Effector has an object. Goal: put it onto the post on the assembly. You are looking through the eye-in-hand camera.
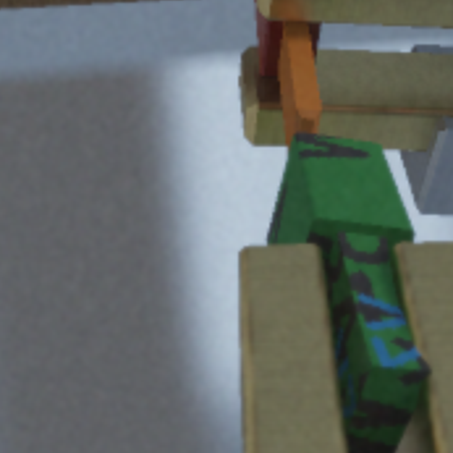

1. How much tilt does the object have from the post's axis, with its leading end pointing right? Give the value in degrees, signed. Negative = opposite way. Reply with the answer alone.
-3
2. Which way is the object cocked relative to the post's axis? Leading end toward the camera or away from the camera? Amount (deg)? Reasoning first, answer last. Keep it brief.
Leading end at (321, 194)
30 mm back along its center line: (358, 341)
If it were straight, that would be at (346, 366)
The difference has a component of 22.0 px toward the camera
At about 5.65 px/mm, that's 22.0 / 5.65 = 3.9 mm
Its back end leans asin(3.9 / 30) = 7° that way, so its leading end points away from the camera
So: Away, 7 degrees
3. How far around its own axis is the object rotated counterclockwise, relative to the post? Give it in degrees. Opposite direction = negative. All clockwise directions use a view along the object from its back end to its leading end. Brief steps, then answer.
Across its leading end, its midline runs from (278, 188) to (364, 200)
Matched to the post, that would run from (277, 192) to (365, 196)
So it's rolled about 6° clockwise
So: -6
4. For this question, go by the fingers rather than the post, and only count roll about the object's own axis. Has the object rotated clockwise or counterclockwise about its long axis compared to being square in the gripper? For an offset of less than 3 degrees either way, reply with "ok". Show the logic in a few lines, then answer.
Across its leading end, its midline runs from (278, 188) to (364, 200)
Square in the fingers, that would run from (277, 196) to (366, 192)
So it's rolled about 11° clockwise
So: Clockwise
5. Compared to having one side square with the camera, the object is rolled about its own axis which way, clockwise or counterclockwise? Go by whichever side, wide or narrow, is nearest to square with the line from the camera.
Clockwise
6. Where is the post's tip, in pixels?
(304, 140)
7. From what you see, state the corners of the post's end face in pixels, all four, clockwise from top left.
(302, 118), (314, 118), (307, 161), (295, 161)
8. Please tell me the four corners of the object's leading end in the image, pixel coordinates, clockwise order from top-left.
(293, 129), (383, 142), (347, 252), (264, 242)
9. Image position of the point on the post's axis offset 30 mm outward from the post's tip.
(323, 288)
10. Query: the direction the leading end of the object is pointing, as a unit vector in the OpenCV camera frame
[-0.04, -0.61, 0.79]
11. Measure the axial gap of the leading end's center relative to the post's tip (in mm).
11.7 mm
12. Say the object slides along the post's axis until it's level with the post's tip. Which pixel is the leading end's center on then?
(314, 142)
